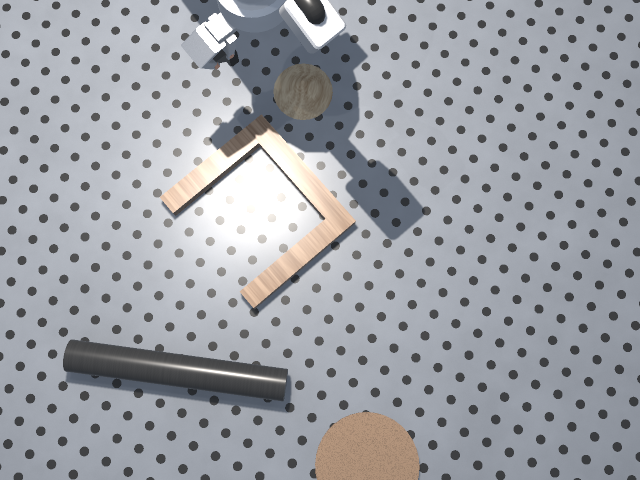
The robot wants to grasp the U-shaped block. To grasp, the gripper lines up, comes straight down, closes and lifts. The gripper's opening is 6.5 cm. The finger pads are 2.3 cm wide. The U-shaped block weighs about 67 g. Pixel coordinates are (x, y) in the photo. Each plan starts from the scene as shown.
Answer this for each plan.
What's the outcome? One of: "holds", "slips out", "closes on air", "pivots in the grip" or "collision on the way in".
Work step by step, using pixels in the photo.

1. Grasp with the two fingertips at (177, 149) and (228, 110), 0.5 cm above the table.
Way in: clear.
Between the pads: nothing. They close 1.7 cm to the side of it.
Answer: closes on air

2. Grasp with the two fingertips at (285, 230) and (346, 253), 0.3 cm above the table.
Way in: clear.
The fingers overlap it by 1.1 cm from their tips.
Width at the pads: 3.5 cm
Once gripped, the pads press on it head-on.
Weight: about 67 g
Center of mass: (269, 200), 6.2 cm horizontally from the middle of where it's gripped
The pads can hold that.
Answer: holds

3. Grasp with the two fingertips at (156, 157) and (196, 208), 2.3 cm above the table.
Way in: clear.
Between the pads: nothing. They close 0.9 cm short of it.
Answer: closes on air

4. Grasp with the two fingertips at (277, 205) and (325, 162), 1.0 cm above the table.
Way in: clear.
The fingers overlap it by 0.4 cm from their tips.
Width at the pads: 2.1 cm
Once gripped, the pads press on it head-on.
Weight: about 67 g
Center of mass: (269, 200), 4.1 cm horizontally from the middle of where it's gripped
The pads can hold that.
Answer: holds

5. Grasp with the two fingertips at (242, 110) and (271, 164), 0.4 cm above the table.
Way in: a finger hits the U-shaped block at (274, 160).
Answer: collision on the way in

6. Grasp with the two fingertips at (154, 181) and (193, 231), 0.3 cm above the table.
Way in: clear.
The fingers overlap it by 1.1 cm from their tips.
Width at the pads: 2.1 cm
Once gripped, the pads press on it head-on.
Weight: about 67 g
Center of mass: (269, 200), 9.6 cm horizontally from the middle of where it's gripped
The pads can hold that.
Answer: holds

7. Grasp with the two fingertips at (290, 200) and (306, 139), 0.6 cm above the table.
Way in: clear.
The fingers overlap it by 0.8 cm from their tips.
Width at the pads: 4.1 cm
Once gripped, the pads press on it head-on.
Weight: about 67 g
Center of mass: (269, 200), 4.1 cm horizontally from the middle of where it's gripped
The pads can hold that.
Answer: holds

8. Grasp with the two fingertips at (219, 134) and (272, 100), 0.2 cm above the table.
Way in: a finger hits the cone at (283, 99).
Answer: collision on the way in
